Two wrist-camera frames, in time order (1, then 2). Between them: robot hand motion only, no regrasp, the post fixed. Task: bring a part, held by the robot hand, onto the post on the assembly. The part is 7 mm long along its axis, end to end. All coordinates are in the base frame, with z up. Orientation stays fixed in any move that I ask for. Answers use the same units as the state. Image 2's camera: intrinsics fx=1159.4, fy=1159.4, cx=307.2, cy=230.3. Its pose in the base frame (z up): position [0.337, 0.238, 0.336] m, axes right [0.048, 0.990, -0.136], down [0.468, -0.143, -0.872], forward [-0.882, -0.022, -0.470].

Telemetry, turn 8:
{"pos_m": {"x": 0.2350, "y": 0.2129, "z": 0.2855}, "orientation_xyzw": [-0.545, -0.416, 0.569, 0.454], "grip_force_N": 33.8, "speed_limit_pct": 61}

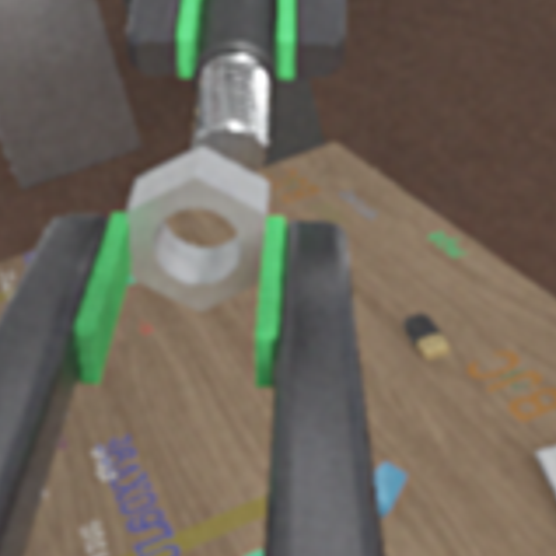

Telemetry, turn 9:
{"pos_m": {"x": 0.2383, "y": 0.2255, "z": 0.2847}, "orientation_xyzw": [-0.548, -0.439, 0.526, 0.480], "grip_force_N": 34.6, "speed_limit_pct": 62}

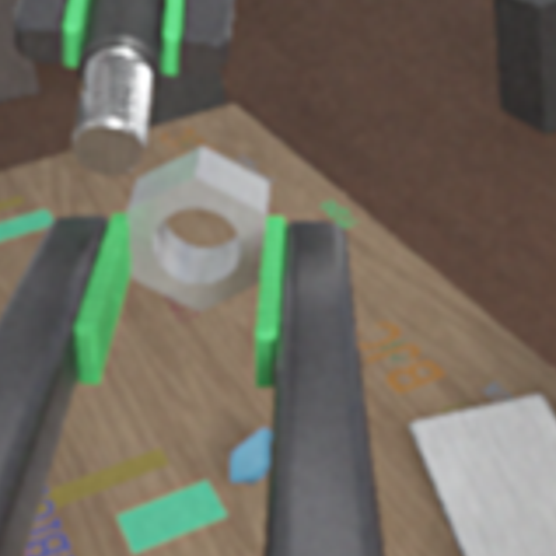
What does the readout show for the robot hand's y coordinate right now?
0.2255 m
